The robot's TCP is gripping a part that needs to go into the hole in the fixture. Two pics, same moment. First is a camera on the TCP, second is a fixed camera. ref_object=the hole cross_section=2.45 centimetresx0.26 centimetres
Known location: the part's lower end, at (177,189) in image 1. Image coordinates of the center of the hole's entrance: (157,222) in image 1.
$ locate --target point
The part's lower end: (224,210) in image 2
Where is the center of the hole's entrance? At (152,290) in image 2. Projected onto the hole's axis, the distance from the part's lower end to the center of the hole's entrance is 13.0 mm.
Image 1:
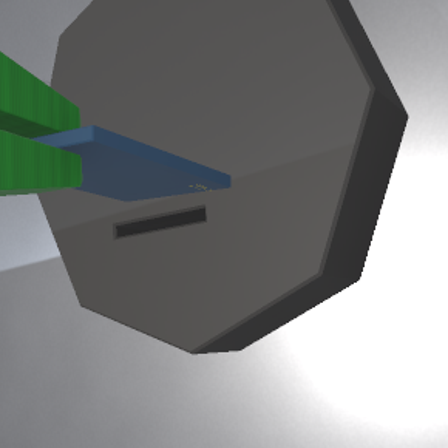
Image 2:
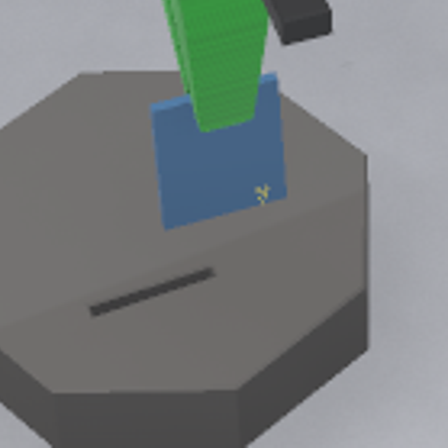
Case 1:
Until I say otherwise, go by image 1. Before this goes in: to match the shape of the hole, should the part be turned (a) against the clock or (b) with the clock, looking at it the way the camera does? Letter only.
a

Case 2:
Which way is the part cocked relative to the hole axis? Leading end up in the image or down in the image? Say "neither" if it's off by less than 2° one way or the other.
neither

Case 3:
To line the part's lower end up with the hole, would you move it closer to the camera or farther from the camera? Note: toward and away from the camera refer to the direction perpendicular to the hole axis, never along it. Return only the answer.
Farther

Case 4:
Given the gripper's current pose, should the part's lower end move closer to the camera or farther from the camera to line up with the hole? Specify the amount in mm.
14 mm farther
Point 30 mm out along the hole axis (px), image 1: (40,200)
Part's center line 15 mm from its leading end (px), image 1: (117,171)
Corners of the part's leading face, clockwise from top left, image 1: (127,191), (231,175), (231,187), (127,202)
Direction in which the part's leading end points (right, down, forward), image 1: [0.48, -0.03, 0.88]
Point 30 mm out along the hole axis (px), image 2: (141,182)
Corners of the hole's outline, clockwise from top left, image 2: (89,305), (210,265), (215,274), (93,315)
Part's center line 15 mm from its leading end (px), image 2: (219,155)
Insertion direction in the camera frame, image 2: [0.02, 0.77, 0.64]
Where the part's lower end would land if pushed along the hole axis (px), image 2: (228,256)
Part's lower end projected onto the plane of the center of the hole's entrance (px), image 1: (218,200)

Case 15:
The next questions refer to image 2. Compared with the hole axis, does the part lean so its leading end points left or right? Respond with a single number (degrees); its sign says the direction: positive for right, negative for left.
0.3
